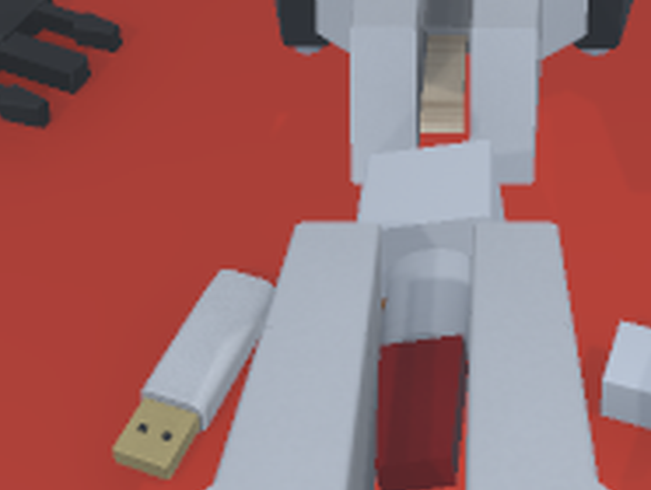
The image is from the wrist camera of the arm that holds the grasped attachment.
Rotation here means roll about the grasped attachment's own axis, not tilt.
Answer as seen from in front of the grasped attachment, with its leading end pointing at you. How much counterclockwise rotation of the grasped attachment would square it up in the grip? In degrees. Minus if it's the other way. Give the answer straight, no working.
9
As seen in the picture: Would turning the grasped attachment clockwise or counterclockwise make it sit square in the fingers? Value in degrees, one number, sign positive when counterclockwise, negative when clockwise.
-9
